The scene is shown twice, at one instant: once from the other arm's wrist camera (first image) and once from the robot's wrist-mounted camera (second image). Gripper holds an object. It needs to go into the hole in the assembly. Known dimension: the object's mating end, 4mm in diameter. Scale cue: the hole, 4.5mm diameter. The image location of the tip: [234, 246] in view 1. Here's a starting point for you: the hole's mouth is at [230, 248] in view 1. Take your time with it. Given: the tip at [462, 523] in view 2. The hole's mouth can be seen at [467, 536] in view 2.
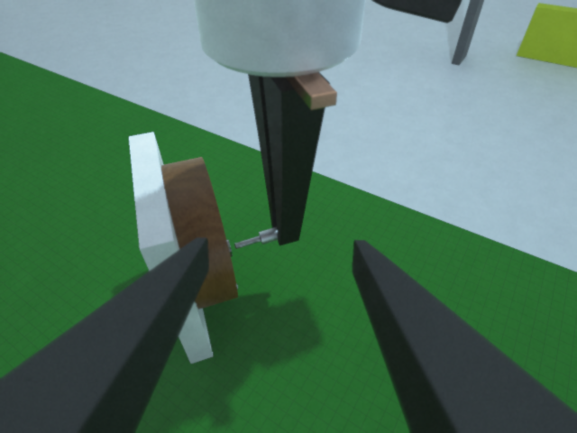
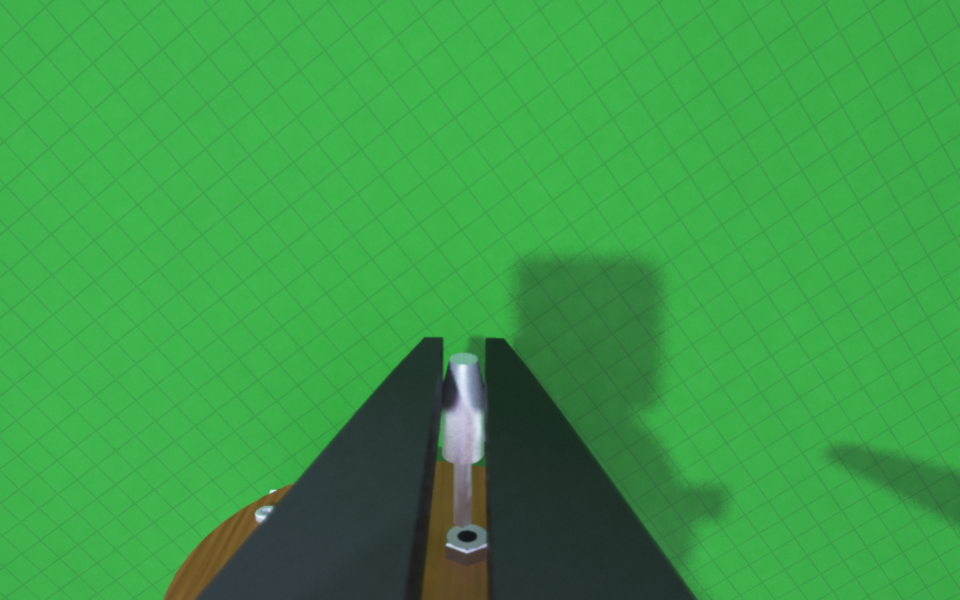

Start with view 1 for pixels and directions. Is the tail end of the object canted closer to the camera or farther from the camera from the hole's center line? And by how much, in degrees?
closer, 2°
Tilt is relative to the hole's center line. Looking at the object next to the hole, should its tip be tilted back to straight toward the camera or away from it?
Its tip should be tilted back toward the camera.
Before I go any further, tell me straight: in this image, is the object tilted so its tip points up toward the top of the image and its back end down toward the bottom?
No
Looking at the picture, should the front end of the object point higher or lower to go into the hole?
higher
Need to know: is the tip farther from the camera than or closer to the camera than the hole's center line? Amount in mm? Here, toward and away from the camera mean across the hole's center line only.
farther, 0.8 mm
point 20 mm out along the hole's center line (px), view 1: [259, 241]
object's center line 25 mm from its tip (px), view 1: [270, 235]
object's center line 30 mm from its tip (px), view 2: [463, 402]
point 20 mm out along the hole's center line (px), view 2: [468, 455]
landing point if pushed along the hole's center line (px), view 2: [462, 536]
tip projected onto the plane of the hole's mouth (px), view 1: [230, 247]
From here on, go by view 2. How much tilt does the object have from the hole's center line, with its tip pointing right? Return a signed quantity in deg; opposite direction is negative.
0
